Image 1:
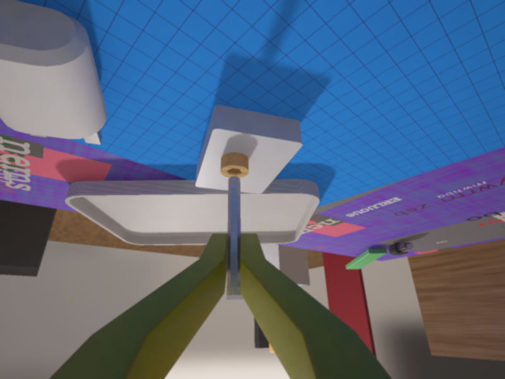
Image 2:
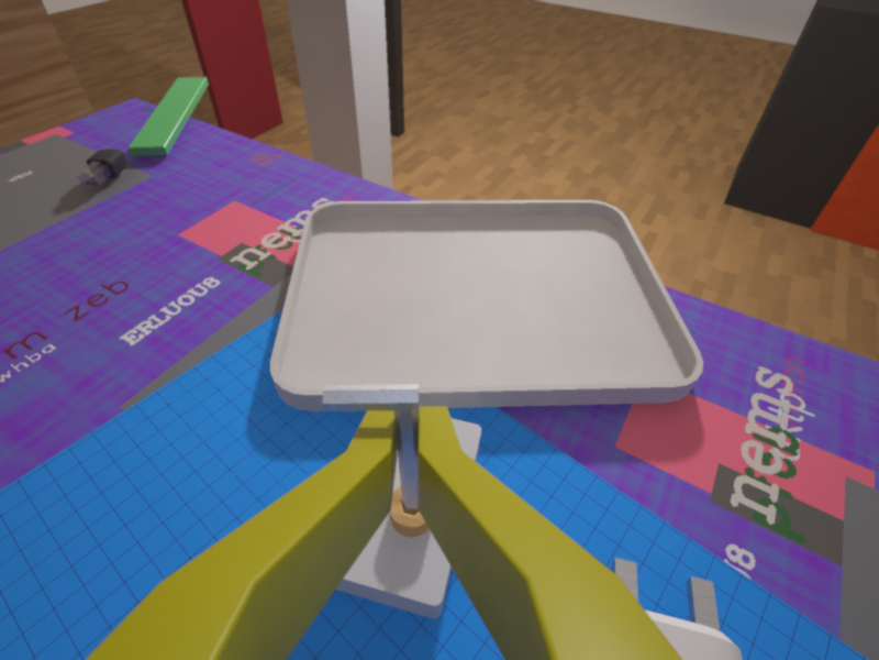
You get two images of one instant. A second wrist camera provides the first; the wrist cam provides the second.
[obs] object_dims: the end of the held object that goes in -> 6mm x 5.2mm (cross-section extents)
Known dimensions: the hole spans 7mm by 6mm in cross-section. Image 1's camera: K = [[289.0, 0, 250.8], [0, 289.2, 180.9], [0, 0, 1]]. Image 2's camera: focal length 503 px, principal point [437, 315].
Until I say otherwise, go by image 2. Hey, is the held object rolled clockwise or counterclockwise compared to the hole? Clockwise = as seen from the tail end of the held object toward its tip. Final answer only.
counterclockwise
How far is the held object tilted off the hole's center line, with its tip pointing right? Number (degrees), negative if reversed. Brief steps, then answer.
Tip at [412, 500]
50 mm back along its center line: [406, 405]
If it were straight, that would be at [408, 405]
The difference has a component of 2.7 px left
At about 4.23 px/mm, that's 2.7 / 4.23 = 0.6 mm
Its tail end leans asin(0.6 / 50) = 1° that way, so its tip points right
Answer: 1
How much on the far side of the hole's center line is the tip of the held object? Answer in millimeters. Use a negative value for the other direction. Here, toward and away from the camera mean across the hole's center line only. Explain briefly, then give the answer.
Image 2: tip at [412, 500], hole at [411, 504]
Image 1: tip at [234, 178], hole at [234, 172]
Let g be the gap along the axis, d the offset away from image 2's camera, and s the offset to the right in image 2
s ≈ 0.1 mm
In image 2 it looks 1.0 mm out along the axis: 0.42 g + 0.91 d = 1.0
In image 1 it looks 3.2 mm out along the axis: 0.88 g + 0.47 d + 0.04 s = 3.2
Solving: g = 4.0 mm, d = -0.8 mm
Answer: -0.8
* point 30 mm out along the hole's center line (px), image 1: [233, 229]
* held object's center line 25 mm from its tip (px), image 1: [234, 226]
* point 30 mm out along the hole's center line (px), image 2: [410, 455]
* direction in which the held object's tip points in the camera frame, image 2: [-0.01, 0.71, 0.70]
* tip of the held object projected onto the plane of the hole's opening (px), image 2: [412, 506]
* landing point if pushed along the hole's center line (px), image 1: [234, 171]
